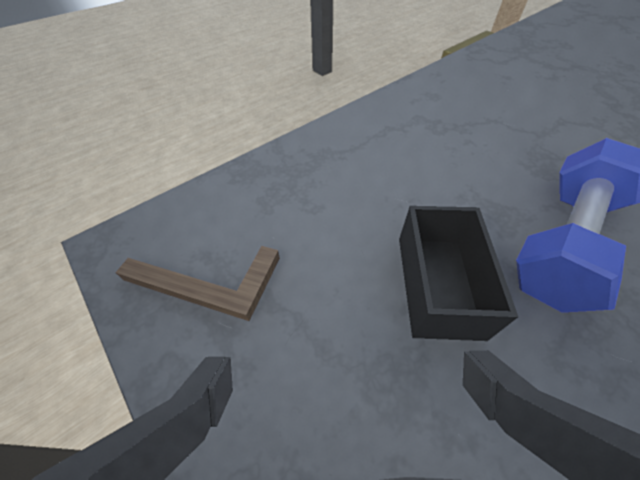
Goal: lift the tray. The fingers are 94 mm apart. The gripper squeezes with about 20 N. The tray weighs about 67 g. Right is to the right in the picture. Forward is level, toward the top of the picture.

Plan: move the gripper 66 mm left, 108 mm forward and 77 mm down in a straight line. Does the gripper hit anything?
No.
